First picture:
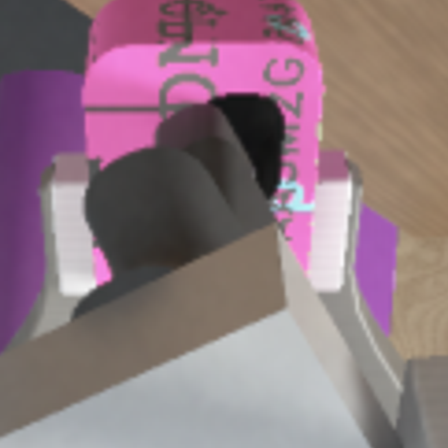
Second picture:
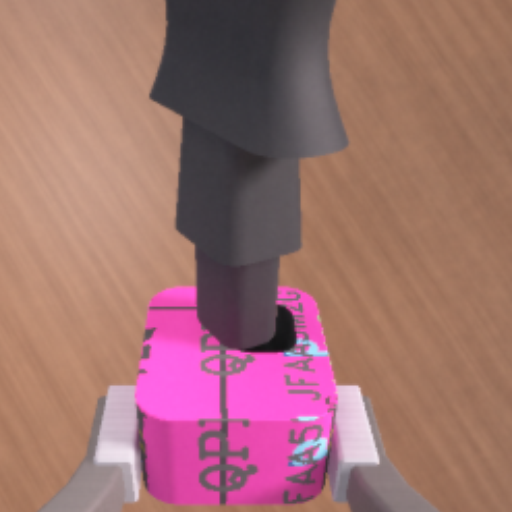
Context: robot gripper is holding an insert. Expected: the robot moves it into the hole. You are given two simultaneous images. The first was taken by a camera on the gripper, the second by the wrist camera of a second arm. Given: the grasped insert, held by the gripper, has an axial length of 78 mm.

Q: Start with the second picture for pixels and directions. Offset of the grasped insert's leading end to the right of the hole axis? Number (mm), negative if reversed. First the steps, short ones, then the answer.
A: Leading end at [234, 326], hole at [261, 326]
Gap along the axis ≈ 0.2 mm
Pushed straight in, it lands at [234, 327]
Its miss has a component of 26.2 px to the left
Scale that way ≈ 5.1 px/mm
Offset = 26.2 / 5.1 = 5.1 mm
Final answer: -5.1

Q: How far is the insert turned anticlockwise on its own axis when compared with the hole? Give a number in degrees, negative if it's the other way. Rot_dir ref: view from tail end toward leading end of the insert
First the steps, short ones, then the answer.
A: Across its leading end, its midline runs from [210, 333] to [258, 319]
Matched to the hole, that would run from [207, 326] to [262, 326]
So it's rolled about 29° anticlockwise
Final answer: +29

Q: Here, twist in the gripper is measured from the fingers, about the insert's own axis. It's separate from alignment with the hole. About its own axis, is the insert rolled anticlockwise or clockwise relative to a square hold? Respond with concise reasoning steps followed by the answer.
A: Across its leading end, its midline runs from [210, 333] to [258, 319]
Square in the fingers, that would run from [207, 326] to [262, 326]
So it's rolled about 29° anticlockwise
Final answer: anticlockwise
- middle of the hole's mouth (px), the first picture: [238, 152]
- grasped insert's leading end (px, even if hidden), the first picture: [204, 154]
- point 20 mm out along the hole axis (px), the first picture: [245, 221]
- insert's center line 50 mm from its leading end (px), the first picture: [213, 354]
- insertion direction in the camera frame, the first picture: [0.02, -0.66, 0.75]
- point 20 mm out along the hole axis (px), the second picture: [266, 228]
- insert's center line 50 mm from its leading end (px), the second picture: [240, 30]
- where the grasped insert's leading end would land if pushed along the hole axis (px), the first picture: [204, 154]
